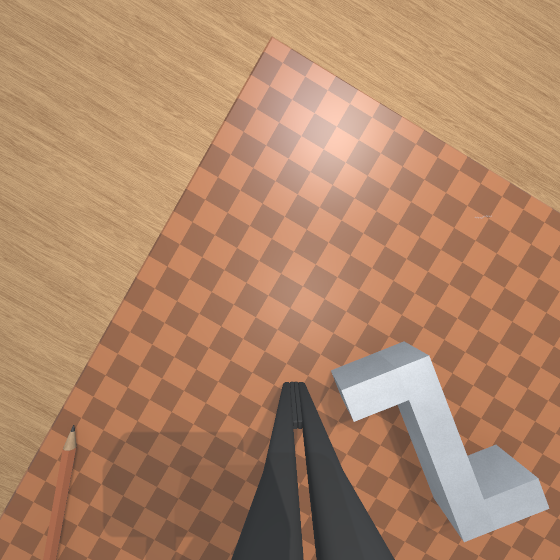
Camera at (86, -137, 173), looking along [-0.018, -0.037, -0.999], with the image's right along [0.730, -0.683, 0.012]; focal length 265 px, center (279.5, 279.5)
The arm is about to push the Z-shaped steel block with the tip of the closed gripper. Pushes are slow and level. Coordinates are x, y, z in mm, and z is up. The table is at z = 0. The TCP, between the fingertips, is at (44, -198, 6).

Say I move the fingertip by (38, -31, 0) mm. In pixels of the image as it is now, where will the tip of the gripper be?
(370, 378)

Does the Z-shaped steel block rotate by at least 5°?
Yes.

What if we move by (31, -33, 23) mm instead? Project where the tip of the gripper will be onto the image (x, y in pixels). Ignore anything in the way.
(377, 407)

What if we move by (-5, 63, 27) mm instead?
(209, 327)

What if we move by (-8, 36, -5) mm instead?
(246, 350)
